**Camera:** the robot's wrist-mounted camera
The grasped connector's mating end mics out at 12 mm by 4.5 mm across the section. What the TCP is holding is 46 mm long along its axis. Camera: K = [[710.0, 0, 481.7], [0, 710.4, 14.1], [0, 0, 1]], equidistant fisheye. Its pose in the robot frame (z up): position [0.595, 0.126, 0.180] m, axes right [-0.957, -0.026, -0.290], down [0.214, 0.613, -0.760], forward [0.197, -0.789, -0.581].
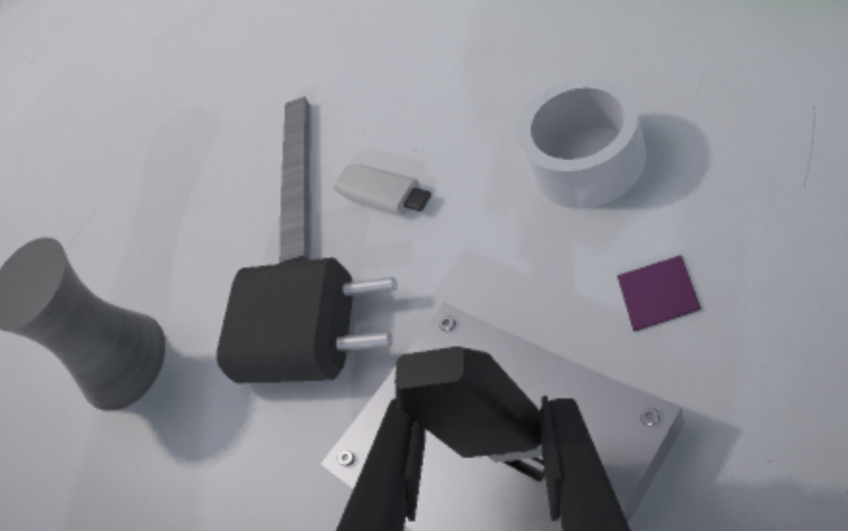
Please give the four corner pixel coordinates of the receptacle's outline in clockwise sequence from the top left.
(508, 441), (552, 464), (540, 482), (496, 459)
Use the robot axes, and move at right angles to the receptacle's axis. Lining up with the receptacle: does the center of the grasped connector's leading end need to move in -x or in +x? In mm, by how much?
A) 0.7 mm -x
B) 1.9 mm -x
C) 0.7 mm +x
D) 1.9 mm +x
D
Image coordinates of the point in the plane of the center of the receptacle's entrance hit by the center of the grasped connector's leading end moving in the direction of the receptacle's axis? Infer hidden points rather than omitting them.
(531, 463)
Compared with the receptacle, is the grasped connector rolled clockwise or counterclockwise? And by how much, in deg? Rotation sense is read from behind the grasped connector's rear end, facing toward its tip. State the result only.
Counterclockwise, 35°
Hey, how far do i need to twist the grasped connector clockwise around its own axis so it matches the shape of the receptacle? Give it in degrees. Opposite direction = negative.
35
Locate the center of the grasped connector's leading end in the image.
(519, 450)
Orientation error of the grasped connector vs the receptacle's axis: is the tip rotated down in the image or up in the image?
Down
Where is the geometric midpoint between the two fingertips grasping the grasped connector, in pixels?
(483, 417)
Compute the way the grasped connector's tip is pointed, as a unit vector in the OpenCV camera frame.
[0.38, 0.76, 0.53]
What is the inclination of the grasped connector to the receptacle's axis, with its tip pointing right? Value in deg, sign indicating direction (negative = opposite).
5
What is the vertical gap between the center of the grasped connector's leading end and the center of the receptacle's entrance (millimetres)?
11.4 mm
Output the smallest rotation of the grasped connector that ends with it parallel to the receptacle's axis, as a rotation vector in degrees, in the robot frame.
[-3, -5, 0]
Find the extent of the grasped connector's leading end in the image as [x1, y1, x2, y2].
[494, 438, 545, 462]
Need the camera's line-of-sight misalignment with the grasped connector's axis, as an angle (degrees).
28°
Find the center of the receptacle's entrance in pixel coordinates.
(524, 462)
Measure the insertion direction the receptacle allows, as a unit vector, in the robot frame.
[0.00, 0.00, -1.00]
